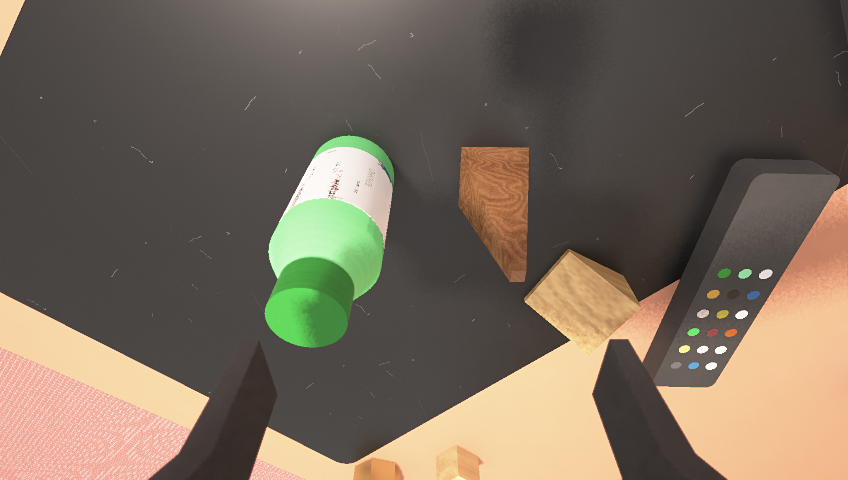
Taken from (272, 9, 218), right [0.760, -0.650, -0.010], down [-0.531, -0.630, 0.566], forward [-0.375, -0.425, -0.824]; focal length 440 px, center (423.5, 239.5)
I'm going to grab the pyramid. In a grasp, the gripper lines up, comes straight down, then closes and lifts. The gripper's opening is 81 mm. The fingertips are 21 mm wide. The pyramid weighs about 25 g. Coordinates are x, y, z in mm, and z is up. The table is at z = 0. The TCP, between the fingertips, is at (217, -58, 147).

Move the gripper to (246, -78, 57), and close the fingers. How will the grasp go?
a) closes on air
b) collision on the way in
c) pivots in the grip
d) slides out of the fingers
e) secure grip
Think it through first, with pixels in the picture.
Open fingertips: (419, 185) and (619, 183)
Their height above the table: 57 mm
Way in: clear.
Between the pads: nothing. They close 7 mm to the side of it.
Answer: a
